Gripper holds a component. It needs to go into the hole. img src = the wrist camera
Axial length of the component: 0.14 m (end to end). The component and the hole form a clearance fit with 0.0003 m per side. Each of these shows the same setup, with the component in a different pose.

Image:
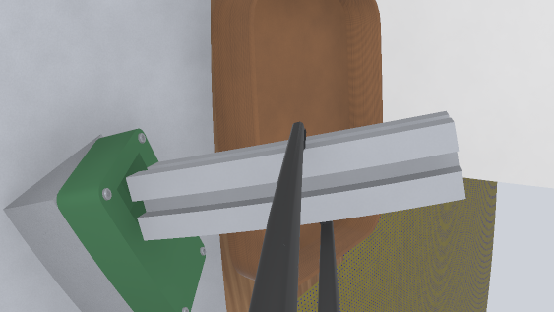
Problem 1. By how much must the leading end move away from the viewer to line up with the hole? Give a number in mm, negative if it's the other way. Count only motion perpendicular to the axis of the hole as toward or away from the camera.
5

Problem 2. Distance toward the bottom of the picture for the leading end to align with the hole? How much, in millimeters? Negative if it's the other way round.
-3

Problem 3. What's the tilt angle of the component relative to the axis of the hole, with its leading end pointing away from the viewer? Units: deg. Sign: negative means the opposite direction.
3

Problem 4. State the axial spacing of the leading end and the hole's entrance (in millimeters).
7 mm

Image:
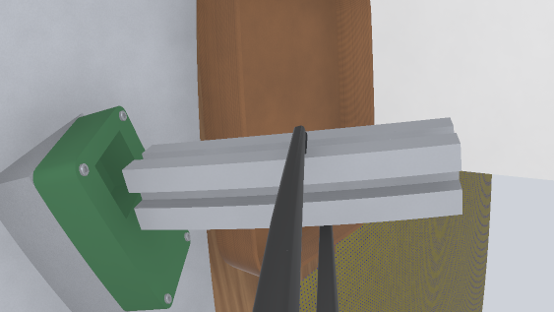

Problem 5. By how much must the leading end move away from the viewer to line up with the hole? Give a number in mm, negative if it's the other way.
-4

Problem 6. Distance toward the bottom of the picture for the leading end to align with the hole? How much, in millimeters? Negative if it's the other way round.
-8

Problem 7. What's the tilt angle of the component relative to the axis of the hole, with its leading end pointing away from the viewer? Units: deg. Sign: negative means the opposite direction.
2

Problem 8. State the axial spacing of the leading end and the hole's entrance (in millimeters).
9 mm

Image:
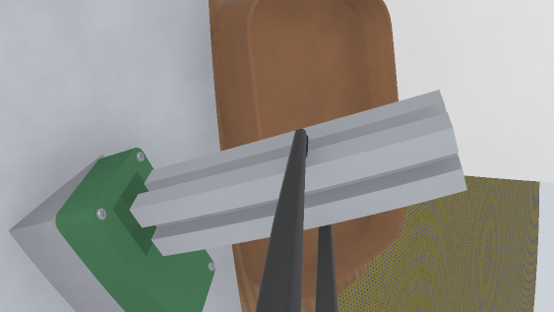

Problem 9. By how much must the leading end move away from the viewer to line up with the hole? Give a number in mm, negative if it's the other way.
2

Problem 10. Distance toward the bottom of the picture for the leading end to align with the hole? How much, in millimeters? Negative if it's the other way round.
-1

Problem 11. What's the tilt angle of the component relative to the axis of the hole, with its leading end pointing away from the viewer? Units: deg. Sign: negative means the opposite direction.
0

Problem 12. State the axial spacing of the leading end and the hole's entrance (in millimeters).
11 mm

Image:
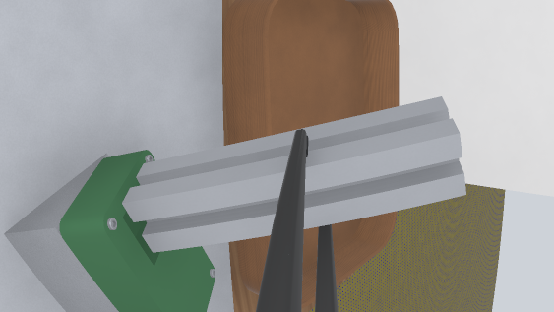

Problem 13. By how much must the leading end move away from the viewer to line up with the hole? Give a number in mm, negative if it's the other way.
1

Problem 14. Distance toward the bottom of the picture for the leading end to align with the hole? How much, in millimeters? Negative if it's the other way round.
6

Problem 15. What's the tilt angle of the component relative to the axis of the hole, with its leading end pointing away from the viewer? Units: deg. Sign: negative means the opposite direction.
-2

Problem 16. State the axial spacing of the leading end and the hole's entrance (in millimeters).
1 mm

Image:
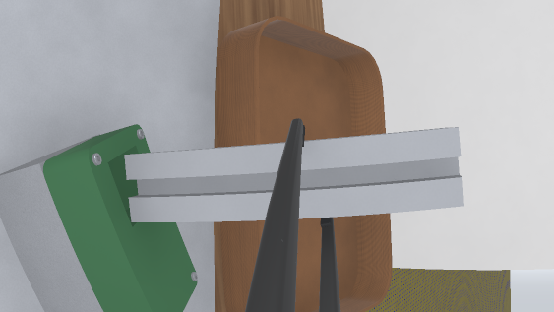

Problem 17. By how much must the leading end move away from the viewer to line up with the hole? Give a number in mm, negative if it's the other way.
-4

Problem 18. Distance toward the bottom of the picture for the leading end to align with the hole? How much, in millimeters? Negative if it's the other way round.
-2

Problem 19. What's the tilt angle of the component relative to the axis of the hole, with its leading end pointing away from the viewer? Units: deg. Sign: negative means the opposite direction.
4

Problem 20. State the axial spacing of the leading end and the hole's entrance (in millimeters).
4 mm

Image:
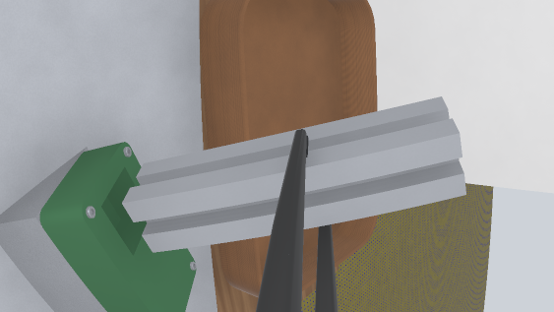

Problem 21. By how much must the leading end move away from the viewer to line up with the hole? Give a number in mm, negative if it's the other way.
0

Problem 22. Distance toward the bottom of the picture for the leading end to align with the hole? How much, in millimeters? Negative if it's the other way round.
0

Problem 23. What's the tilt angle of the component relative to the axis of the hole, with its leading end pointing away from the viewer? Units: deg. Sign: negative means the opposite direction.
0

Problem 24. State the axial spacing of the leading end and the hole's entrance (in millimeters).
11 mm

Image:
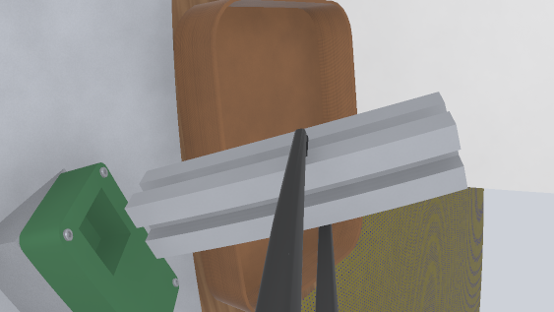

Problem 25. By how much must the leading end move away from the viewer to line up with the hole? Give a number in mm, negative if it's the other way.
-6

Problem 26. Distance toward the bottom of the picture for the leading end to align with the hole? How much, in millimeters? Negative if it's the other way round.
4

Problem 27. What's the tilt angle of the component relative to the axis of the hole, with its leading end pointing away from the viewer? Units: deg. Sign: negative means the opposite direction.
3

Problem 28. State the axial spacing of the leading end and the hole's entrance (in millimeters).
23 mm

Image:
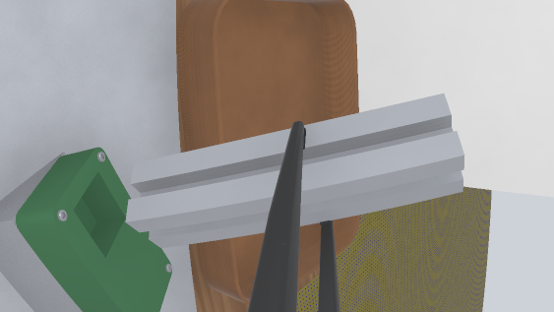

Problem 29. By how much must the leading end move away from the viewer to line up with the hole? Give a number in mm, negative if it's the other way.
0

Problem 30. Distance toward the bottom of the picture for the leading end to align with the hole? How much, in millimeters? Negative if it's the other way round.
0

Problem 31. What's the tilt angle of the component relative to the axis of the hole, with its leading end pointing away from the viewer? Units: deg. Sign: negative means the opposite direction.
0

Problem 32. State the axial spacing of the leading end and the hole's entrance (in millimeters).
28 mm
